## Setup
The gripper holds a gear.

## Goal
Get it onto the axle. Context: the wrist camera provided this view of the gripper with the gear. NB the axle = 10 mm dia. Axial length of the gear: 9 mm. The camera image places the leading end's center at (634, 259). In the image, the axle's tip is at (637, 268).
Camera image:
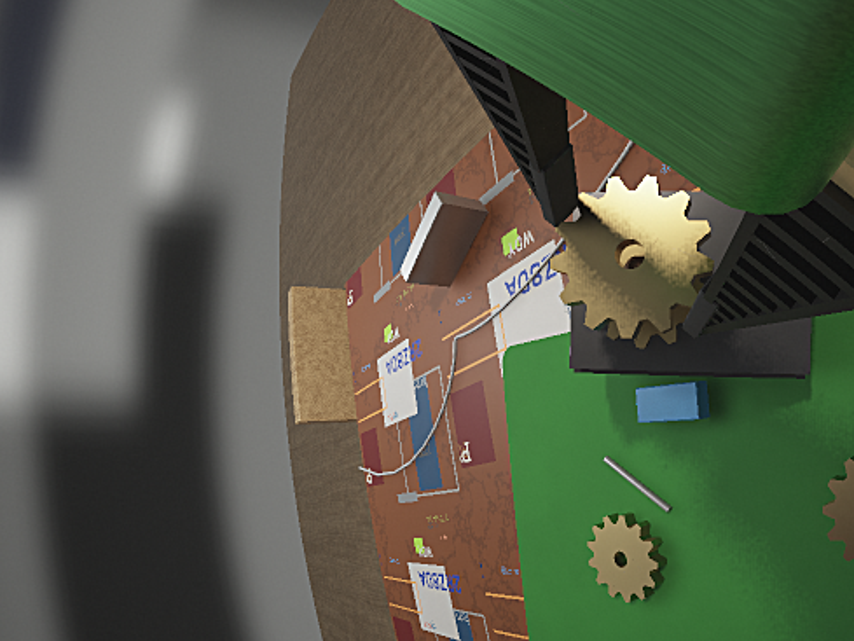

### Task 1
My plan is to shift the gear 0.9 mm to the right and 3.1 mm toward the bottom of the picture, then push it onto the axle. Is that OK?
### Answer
Not yet. Tilt the gear's rear end 4° to the right, pivoting on its leading end. Then make that move, and push it straight on.
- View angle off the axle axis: 10°
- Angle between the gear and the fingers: 17°
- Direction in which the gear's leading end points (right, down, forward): [0.29, 0.03, 0.96]
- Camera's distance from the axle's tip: 18.9 cm
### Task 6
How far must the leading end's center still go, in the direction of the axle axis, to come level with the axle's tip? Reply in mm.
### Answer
Unclear from nearly end-on: probably 0 to 17 mm. A look from the side would help.
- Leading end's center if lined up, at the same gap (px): (637, 267)
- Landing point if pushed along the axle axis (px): (635, 260)
